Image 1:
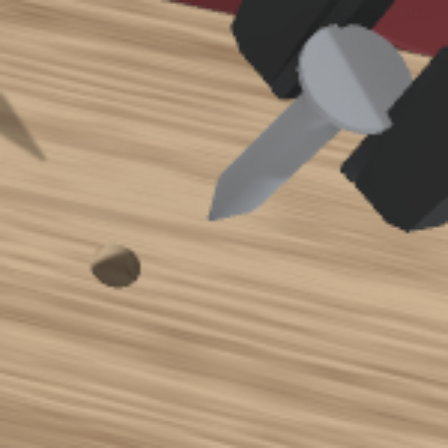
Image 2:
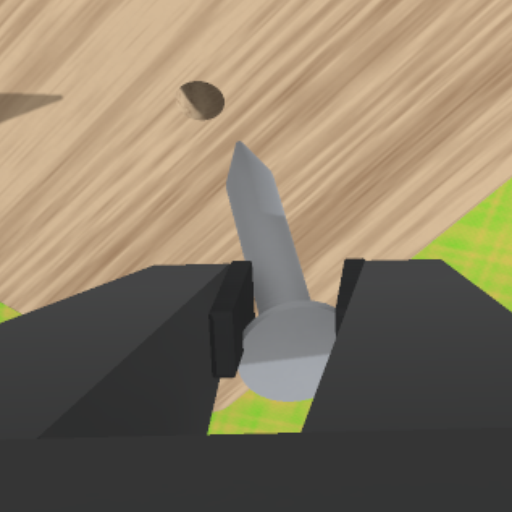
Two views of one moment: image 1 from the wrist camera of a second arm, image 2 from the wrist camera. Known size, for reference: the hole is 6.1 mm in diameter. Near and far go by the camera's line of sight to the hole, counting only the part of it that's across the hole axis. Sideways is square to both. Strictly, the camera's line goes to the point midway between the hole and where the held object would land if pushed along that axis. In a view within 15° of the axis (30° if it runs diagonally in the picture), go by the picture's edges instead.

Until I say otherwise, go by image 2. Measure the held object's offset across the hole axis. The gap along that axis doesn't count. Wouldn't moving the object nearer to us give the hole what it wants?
No
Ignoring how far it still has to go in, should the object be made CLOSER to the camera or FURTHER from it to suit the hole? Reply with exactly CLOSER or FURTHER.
FURTHER
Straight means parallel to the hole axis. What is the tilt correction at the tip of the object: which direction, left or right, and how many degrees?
Right, 12°
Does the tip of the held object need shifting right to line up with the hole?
no
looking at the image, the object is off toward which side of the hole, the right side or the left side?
the right side
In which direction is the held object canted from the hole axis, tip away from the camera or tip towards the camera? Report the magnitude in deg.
away, 8°
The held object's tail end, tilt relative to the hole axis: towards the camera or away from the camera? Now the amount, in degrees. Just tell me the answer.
towards, 8°
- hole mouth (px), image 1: [115, 265]
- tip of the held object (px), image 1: [211, 218]
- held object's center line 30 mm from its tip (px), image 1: [323, 109]
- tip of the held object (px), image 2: [239, 144]
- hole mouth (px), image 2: [199, 100]
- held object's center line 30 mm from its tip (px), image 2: [284, 305]
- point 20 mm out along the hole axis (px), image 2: [184, 208]
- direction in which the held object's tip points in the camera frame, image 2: [-0.26, -0.60, 0.76]
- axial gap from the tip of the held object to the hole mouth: 15.8 mm
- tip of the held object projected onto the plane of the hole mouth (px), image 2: [248, 61]
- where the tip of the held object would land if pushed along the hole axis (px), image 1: [187, 287]
